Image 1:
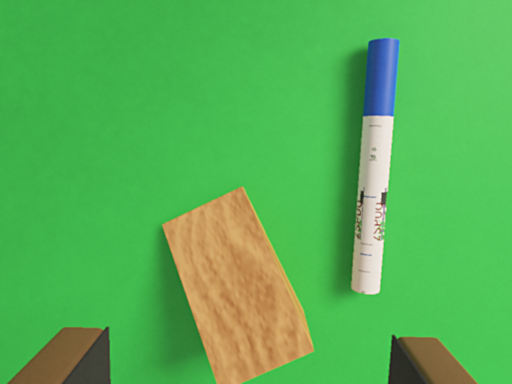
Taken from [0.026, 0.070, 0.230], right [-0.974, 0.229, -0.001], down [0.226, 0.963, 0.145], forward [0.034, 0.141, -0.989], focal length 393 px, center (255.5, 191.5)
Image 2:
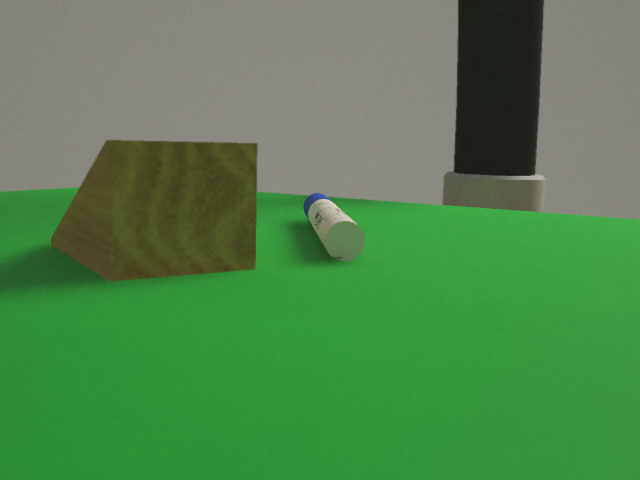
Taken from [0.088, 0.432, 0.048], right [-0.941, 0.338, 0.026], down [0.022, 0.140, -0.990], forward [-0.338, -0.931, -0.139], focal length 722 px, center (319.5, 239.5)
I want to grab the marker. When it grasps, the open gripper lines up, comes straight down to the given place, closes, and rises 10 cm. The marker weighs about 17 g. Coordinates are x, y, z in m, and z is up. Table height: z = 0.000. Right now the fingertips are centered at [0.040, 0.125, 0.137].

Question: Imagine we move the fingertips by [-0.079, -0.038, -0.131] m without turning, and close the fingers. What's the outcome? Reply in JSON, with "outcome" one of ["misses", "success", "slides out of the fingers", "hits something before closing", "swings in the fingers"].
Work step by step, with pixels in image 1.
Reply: Open fingertips: [310, 135] and [436, 139]
Their height above the table: 0.006 m
Way in: clear.
The fingers overlap it by 0.010 m from their tips.
Width at the pads: 0.015 m
Once gripped, the pads press on it head-on.
Weight: about 17 g
Center of mass: [374, 170], 0.018 m horizontally from the middle of where it's gripped
The pads can hold that.
Answer: {"outcome": "success"}
